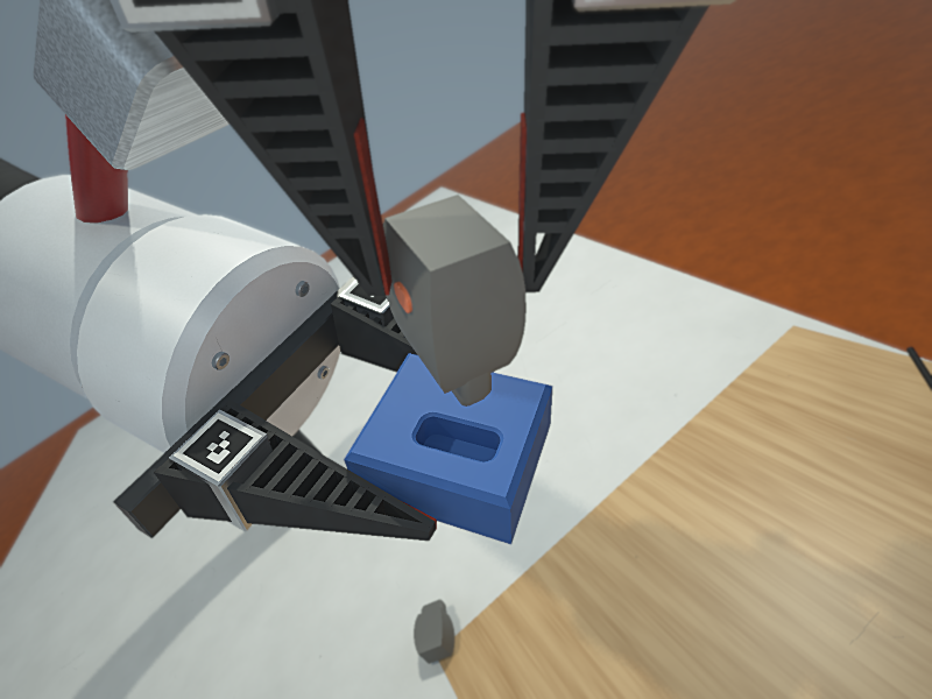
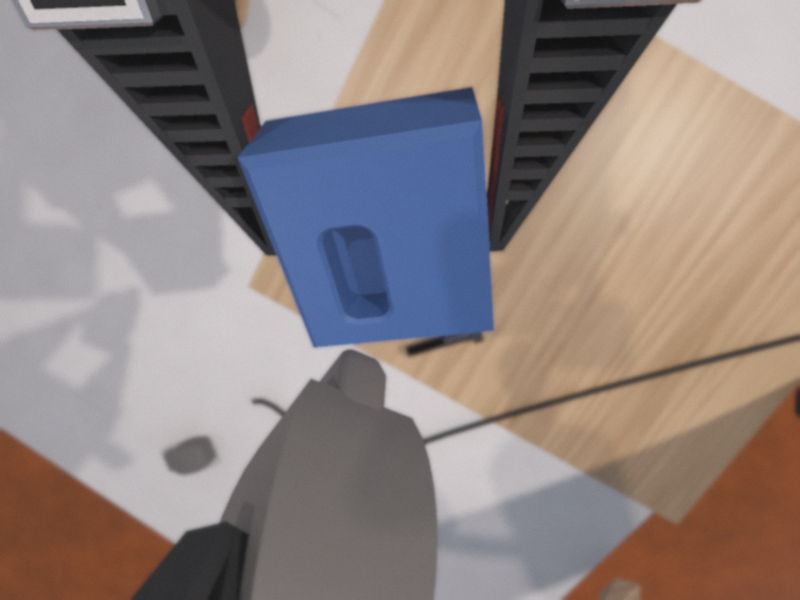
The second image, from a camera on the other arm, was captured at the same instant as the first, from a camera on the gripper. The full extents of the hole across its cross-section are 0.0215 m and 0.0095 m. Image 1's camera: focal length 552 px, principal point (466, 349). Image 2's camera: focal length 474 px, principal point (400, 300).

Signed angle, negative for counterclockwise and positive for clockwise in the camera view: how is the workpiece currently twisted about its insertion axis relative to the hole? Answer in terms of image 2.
41°

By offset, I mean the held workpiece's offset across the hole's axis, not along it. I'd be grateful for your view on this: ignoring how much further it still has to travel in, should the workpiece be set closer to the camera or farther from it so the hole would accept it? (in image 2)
closer

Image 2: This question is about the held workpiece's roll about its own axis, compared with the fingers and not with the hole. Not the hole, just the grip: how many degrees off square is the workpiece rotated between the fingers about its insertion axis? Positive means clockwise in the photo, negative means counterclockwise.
-30°

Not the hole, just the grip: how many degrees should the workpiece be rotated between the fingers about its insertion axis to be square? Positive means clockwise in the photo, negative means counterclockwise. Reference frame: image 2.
30°

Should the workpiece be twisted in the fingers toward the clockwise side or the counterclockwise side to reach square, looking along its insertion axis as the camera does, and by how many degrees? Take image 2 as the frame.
the clockwise side, 30 degrees
